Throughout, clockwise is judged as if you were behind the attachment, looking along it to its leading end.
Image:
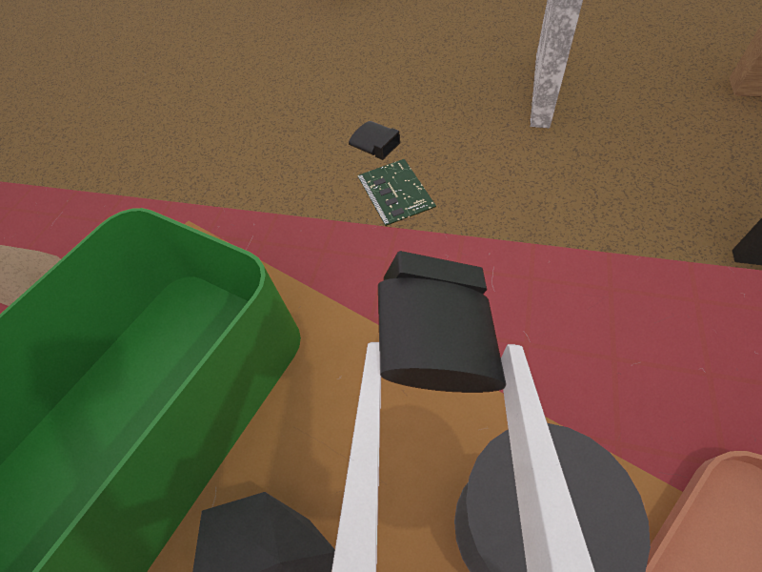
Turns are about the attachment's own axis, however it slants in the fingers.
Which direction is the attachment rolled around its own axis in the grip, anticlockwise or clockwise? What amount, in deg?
Clockwise, 19.0 deg
